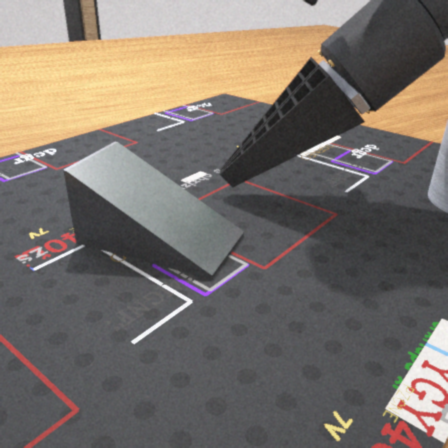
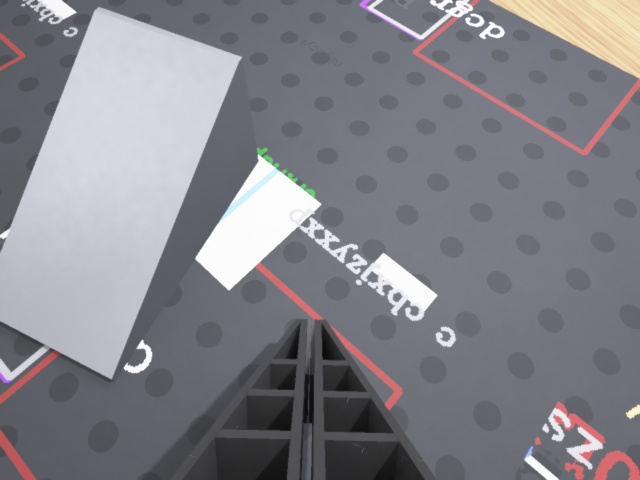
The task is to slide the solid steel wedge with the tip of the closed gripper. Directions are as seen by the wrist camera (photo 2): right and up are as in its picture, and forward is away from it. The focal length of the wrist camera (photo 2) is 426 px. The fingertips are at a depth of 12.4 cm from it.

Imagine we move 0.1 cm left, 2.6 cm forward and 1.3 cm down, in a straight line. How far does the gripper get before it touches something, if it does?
About 0.9 cm
